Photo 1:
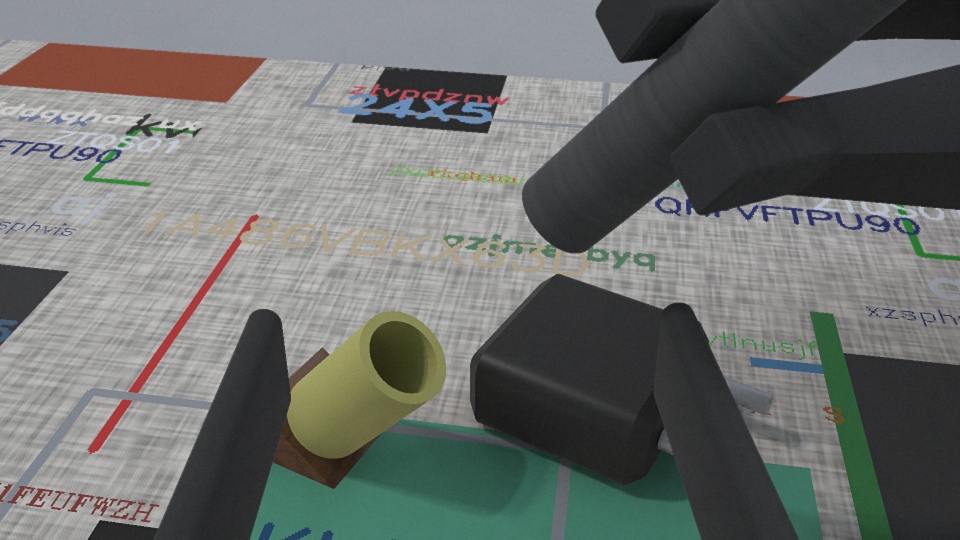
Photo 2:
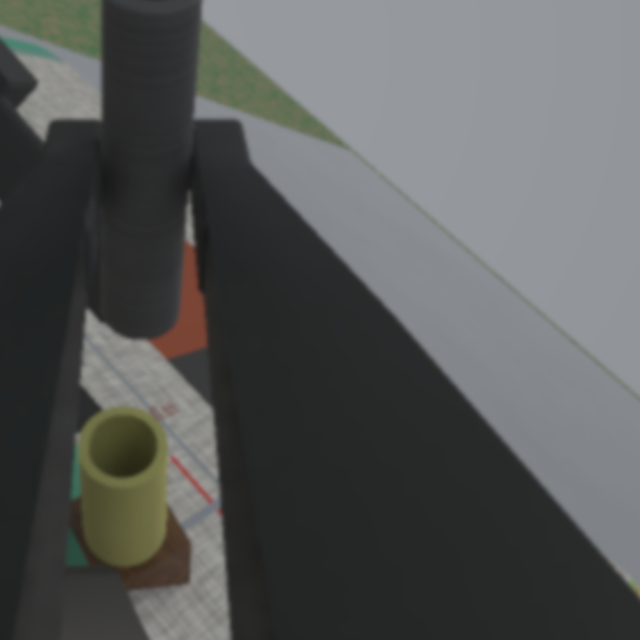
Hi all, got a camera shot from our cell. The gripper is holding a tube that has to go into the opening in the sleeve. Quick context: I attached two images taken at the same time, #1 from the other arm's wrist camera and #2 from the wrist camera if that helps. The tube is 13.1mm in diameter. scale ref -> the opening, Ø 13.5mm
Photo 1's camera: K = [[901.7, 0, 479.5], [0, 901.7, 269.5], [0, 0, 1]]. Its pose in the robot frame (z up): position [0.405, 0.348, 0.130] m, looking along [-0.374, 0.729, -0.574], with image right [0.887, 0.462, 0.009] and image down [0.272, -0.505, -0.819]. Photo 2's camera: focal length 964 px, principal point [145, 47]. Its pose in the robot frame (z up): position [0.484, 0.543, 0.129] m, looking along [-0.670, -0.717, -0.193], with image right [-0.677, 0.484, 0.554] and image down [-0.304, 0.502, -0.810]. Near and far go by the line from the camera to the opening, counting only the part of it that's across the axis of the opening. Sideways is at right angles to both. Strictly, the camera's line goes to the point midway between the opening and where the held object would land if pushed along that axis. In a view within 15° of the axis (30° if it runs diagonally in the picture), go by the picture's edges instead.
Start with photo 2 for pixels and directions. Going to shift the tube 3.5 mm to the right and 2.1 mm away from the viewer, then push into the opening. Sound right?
No. That move goes the wrong way. Move the tube 3.5 mm to the left and 2.1 mm away from the viewer. Then guide it straight in.
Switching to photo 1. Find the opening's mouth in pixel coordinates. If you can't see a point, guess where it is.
[404, 356]
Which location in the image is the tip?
[559, 213]
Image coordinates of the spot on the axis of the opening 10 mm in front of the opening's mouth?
[435, 332]
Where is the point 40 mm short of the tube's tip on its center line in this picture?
[779, 25]
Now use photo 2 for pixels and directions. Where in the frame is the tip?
[140, 308]
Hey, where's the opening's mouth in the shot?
[122, 445]
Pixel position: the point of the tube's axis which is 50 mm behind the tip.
[149, 63]
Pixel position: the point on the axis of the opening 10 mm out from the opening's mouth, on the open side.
[122, 414]
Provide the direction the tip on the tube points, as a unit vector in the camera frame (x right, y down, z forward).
[-0.03, 0.82, 0.57]
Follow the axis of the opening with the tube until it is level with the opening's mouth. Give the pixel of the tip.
[141, 455]
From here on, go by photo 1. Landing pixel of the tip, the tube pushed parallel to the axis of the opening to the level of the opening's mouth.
[406, 336]
